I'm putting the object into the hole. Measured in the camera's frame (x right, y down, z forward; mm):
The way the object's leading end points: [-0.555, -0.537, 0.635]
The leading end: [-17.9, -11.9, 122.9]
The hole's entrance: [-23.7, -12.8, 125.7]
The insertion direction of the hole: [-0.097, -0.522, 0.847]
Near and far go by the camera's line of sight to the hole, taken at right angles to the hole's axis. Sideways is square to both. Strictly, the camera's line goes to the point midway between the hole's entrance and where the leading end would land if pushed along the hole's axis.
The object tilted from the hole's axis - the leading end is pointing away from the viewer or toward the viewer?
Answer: toward

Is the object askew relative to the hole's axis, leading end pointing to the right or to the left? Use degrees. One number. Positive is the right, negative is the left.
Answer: -29

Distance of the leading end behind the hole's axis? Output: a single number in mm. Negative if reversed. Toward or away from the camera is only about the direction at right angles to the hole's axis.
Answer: -1.7

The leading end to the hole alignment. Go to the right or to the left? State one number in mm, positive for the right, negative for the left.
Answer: -5.3
